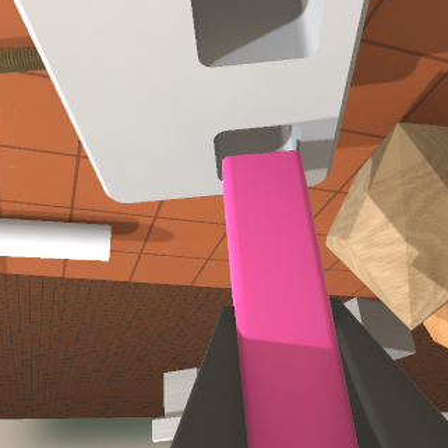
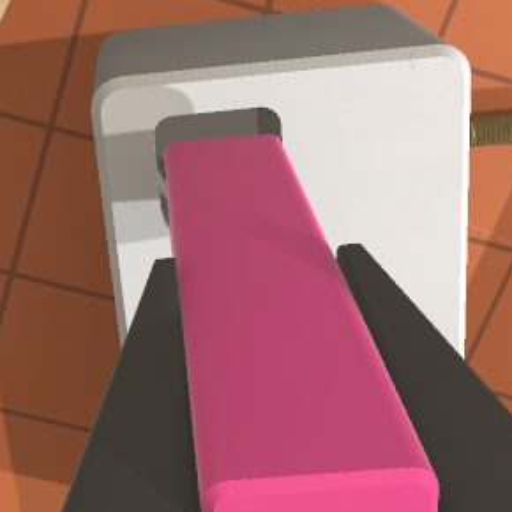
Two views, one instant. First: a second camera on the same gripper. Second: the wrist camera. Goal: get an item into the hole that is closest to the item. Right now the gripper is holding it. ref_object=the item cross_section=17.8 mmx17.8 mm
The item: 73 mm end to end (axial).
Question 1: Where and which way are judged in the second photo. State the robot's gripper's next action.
It's lined up and straight, so guide it straight in.
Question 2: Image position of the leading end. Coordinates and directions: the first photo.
(260, 175)
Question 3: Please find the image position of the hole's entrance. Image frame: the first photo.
(257, 155)
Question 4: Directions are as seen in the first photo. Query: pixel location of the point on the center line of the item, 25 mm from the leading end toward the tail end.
(273, 270)
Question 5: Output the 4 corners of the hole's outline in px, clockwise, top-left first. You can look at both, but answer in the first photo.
(212, 131), (302, 123), (296, 176), (218, 183)
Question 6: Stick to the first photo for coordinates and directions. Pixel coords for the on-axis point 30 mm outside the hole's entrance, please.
(272, 266)
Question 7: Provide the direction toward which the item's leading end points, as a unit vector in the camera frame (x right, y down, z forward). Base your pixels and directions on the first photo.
[-0.06, -0.87, 0.50]
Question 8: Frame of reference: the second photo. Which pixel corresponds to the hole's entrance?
(220, 171)
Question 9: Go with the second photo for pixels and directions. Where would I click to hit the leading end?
(224, 189)
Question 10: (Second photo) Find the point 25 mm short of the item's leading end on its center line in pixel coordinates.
(244, 269)
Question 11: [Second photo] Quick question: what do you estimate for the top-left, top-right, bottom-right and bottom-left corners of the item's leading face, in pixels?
(168, 145), (275, 136), (278, 232), (175, 240)
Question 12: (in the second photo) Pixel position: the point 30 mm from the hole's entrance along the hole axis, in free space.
(243, 256)
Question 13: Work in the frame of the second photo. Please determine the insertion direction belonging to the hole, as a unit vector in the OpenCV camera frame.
[-0.01, -0.33, 0.94]
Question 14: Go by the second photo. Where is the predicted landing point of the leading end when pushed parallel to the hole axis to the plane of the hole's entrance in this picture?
(220, 174)
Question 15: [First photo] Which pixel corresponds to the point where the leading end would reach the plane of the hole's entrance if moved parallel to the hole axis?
(257, 154)
